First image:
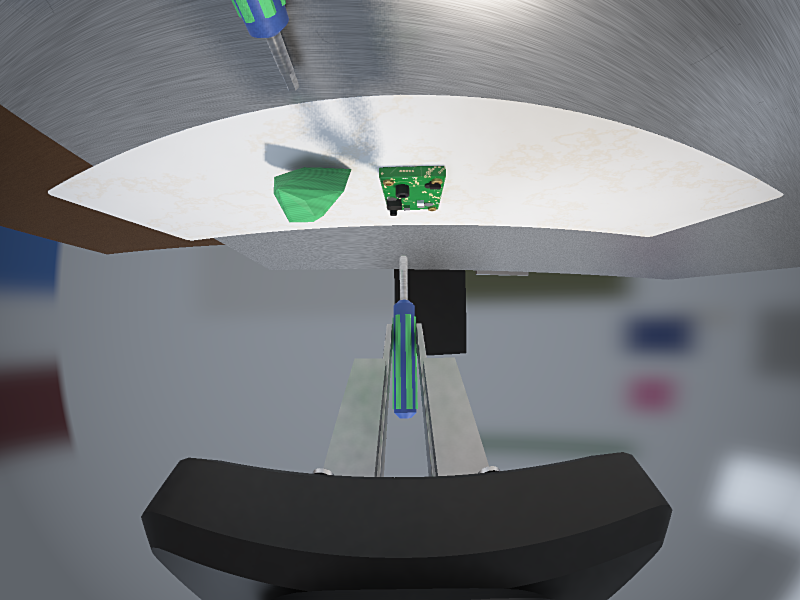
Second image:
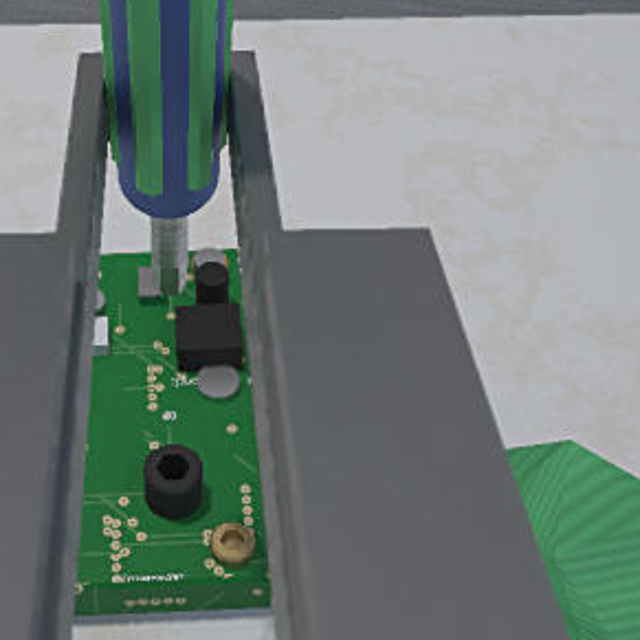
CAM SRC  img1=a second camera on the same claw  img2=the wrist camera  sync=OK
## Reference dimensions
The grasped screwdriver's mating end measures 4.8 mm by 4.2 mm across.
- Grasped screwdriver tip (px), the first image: (403,256)
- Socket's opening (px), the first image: (402,196)
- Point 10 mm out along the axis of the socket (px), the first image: (402,210)
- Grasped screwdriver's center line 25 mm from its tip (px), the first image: (403,293)
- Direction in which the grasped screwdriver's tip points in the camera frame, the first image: [-0.01, -0.94, 0.35]
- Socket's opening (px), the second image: (173,467)
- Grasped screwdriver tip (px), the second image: (169,282)
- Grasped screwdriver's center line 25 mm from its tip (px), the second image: (168,202)
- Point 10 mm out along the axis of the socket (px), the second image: (172,425)
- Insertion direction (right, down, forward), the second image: [0.01, 0.81, 0.59]
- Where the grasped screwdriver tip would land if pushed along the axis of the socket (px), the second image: (173,466)
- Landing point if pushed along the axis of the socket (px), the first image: (402,196)
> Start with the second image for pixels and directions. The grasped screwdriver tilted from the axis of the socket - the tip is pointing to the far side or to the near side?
Far side
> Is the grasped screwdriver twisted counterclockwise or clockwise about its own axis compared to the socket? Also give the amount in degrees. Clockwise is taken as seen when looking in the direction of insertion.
2 deg clockwise
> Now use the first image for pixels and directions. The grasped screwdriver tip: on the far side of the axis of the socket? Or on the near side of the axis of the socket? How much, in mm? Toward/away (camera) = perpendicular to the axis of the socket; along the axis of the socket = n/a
0.2 mm to the far side
